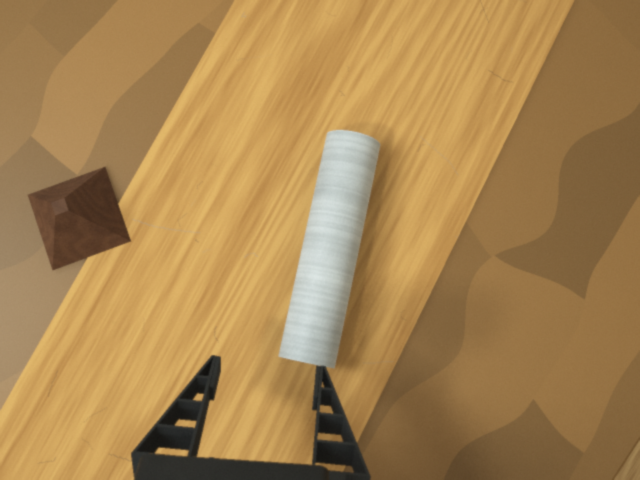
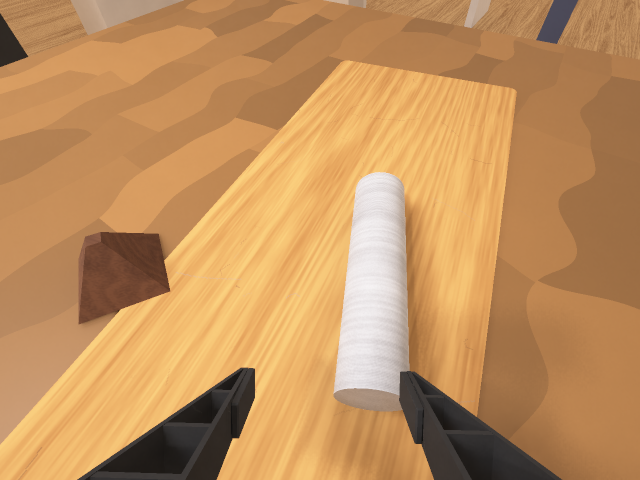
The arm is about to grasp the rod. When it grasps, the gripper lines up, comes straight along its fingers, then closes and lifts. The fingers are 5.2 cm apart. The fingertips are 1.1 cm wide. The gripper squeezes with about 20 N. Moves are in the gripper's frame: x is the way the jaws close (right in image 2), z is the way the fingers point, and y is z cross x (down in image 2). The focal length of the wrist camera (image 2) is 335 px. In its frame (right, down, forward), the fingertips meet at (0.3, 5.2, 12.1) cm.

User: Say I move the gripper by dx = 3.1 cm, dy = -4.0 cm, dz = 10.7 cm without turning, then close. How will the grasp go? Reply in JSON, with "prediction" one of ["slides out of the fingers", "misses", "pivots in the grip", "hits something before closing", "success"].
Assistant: {"prediction": "success"}

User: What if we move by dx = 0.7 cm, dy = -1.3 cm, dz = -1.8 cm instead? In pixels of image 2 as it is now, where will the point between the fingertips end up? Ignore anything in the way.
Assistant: (351, 373)

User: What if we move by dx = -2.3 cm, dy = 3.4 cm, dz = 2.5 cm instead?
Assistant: (275, 426)

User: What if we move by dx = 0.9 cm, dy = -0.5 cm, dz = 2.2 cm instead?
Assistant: (347, 345)

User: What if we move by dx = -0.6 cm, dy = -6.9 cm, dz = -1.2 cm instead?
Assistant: (310, 189)

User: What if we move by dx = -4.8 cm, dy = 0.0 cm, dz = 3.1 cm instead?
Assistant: (223, 346)

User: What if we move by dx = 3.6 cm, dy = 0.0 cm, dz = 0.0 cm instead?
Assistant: (426, 386)

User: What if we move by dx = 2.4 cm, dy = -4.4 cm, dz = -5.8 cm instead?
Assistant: (467, 319)

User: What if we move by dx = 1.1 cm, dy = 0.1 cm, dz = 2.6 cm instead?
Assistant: (352, 355)
